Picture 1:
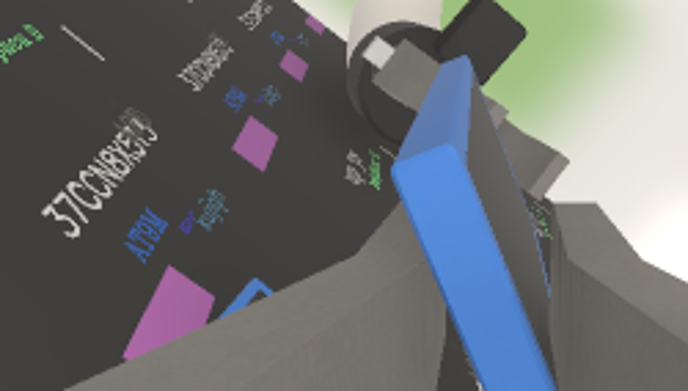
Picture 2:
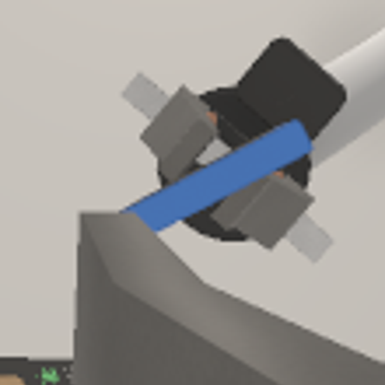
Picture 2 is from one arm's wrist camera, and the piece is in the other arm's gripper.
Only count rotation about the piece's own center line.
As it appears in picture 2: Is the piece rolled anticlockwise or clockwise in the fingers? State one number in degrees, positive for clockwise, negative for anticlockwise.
22

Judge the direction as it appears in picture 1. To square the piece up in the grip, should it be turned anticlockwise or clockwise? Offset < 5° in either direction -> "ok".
clockwise

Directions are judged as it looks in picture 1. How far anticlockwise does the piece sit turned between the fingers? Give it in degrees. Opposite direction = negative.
22

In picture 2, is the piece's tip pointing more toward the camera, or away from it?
toward
